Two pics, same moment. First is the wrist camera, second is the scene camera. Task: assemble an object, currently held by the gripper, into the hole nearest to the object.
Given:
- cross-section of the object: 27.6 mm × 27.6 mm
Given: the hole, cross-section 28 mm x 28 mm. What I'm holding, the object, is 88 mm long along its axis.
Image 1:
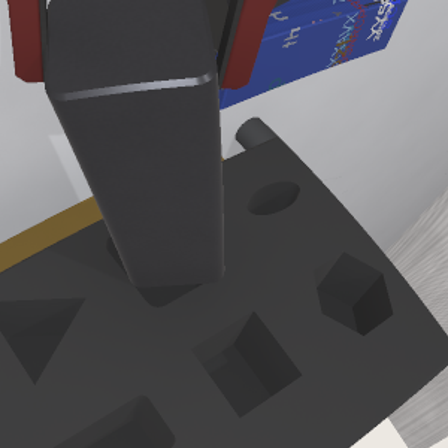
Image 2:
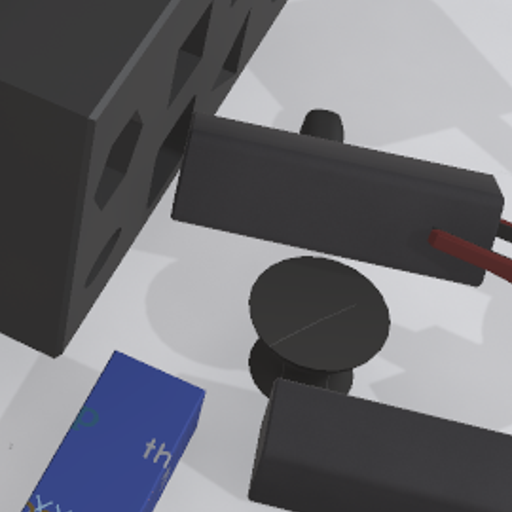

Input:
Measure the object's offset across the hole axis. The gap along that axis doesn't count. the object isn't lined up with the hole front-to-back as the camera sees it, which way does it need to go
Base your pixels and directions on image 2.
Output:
back, away from the camera
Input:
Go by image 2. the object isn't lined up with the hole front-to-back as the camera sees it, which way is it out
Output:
forward, toward the camera
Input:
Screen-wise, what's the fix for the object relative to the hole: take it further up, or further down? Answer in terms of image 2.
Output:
Take it further up on the screen.
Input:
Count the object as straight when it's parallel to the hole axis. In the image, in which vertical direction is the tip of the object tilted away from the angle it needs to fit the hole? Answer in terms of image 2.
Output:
Down
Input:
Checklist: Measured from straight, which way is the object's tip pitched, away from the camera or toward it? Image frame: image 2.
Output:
The tip is pitched 11° toward the camera.
